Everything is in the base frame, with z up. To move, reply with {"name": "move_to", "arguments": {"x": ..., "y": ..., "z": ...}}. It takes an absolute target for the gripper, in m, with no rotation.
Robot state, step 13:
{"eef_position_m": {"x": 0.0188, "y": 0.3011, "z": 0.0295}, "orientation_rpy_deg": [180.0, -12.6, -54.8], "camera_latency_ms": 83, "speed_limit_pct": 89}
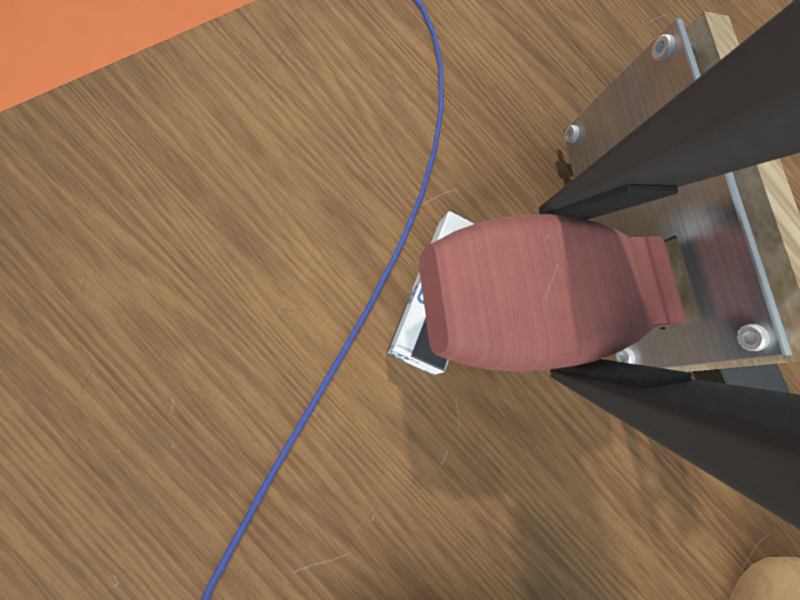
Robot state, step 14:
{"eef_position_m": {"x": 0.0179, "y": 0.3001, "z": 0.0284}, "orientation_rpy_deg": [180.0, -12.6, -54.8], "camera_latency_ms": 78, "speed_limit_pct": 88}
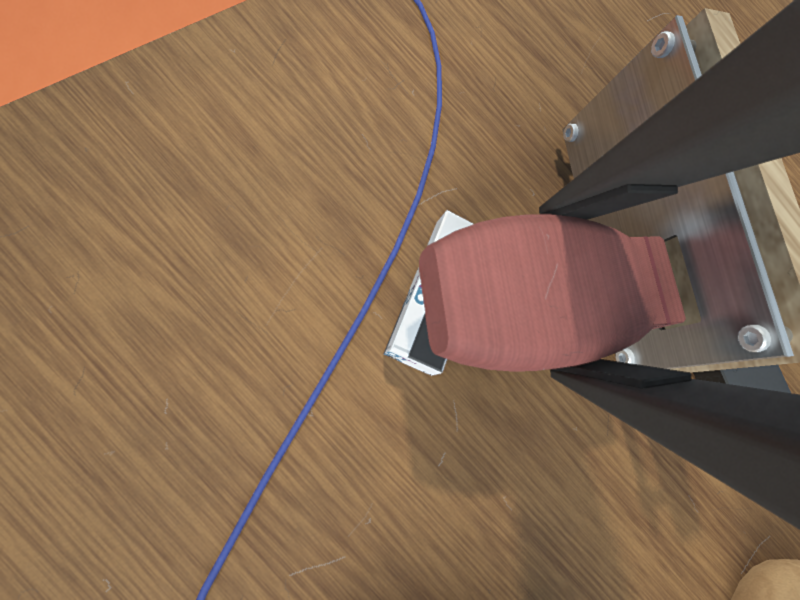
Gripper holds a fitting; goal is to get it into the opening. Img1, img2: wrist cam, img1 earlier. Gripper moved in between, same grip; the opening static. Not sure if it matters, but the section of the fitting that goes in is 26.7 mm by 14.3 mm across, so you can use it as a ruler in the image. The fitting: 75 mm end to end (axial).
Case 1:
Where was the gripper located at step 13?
{"x": 0.0188, "y": 0.3011, "z": 0.0295}
